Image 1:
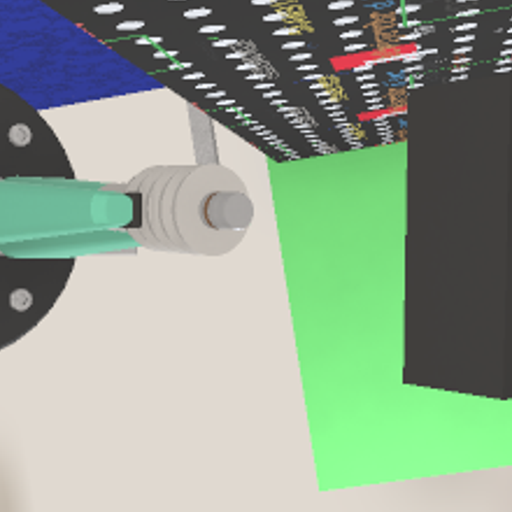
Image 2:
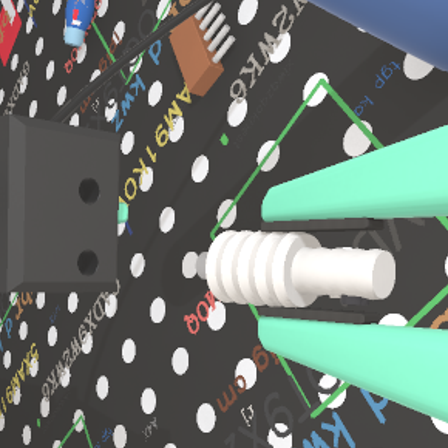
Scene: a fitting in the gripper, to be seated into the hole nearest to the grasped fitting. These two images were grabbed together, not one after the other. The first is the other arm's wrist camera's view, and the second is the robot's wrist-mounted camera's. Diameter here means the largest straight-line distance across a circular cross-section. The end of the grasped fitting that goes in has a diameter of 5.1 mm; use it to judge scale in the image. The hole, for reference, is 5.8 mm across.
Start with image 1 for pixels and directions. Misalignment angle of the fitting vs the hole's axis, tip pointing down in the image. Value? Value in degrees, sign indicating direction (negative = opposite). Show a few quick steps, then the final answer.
Tip at [239, 211]
20 mm back along its center line: [160, 208]
If it were straight, that would be at [163, 212]
The difference has a component of 4.1 px up in the image
At about 6.67 px/mm, that's 4.1 / 6.67 = 0.6 mm
Its rear end leans asin(0.6 / 20) = 2° that way, so its tip points down in the image
=> 2
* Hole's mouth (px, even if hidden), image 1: [435, 197]
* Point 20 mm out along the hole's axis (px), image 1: [319, 200]
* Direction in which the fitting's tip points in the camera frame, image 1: [0.66, 0.09, -0.75]
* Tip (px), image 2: [204, 265]
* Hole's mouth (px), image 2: [88, 262]
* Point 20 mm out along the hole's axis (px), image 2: [147, 263]
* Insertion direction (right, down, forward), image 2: [-0.65, -0.06, 0.76]
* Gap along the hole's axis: 37.1 mm
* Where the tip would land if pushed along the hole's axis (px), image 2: [84, 263]
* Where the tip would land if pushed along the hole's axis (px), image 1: [434, 207]
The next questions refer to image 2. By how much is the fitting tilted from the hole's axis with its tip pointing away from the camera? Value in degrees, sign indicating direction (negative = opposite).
-2
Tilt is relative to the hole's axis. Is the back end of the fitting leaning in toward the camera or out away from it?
away
